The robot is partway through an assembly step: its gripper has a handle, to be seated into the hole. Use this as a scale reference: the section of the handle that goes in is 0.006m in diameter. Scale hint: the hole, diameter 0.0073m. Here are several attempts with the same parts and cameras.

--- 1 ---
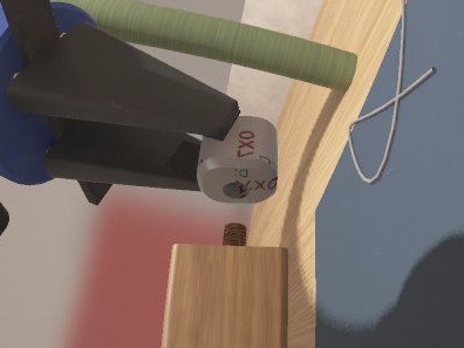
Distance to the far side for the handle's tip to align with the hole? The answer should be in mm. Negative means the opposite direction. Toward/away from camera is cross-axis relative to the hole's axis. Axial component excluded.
-4.1
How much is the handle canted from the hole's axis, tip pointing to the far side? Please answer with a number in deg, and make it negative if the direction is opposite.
0
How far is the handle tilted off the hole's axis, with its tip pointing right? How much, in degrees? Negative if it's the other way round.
0
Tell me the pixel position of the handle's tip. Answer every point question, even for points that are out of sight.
[235, 227]
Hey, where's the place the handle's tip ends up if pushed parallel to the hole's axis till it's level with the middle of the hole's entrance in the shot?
[237, 199]

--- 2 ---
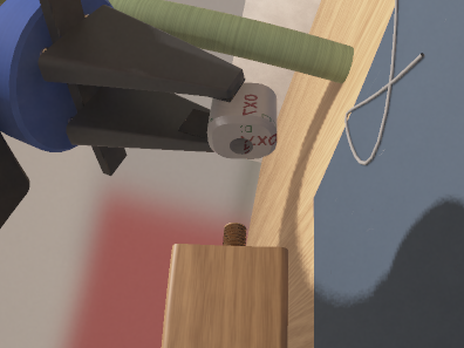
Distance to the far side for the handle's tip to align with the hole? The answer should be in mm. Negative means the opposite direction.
0.0
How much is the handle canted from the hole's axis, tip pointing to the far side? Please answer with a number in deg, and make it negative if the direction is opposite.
0
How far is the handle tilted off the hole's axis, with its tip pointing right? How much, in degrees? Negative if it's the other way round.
0
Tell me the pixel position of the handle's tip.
[235, 227]
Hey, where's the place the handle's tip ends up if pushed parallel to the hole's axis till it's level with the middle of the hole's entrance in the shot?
[241, 146]
